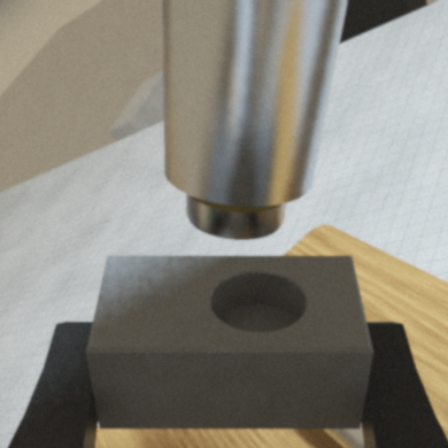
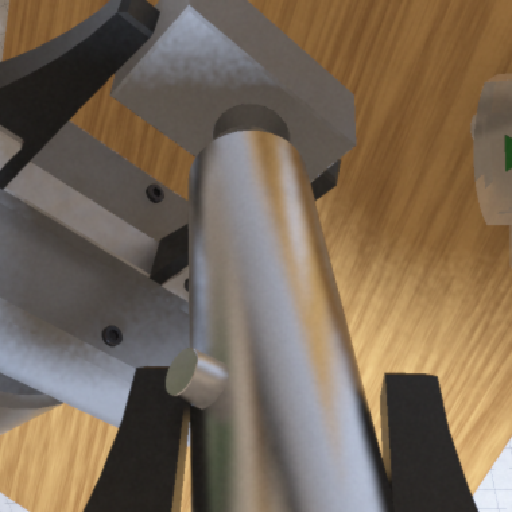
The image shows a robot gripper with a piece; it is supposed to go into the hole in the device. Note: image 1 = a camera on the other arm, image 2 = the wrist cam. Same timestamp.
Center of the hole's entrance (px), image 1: x=258, y=300
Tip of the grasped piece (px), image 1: x=234, y=218
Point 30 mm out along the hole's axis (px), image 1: x=265, y=99
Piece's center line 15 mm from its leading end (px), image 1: x=244, y=109
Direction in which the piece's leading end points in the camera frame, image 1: [-0.08, 0.81, 0.58]
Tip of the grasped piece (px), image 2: x=244, y=158
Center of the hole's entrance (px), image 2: x=251, y=138
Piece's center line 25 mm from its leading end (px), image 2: x=258, y=260
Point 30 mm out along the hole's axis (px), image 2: x=242, y=255
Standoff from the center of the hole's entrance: 11.8 mm
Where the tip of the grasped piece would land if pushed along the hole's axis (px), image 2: x=248, y=115
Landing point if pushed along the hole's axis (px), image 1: x=234, y=286

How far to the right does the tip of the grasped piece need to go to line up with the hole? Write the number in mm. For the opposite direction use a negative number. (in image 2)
0.8

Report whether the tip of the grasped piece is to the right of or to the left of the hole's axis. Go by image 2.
Left

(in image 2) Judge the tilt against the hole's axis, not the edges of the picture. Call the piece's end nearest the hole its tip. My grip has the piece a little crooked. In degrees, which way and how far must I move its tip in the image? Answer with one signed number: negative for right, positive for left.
-7°

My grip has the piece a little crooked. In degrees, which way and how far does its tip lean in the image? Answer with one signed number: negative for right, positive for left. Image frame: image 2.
7°

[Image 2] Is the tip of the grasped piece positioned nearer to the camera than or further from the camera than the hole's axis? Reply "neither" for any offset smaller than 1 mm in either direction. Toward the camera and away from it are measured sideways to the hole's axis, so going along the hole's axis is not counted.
Nearer

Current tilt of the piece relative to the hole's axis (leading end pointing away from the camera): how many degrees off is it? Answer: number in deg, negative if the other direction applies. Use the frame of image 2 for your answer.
2

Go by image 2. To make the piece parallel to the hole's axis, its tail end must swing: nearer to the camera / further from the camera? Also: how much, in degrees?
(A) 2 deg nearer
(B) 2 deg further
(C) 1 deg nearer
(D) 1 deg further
B

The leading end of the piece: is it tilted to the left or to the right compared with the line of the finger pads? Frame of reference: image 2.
Left

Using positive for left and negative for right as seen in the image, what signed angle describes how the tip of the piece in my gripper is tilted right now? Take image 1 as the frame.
4°
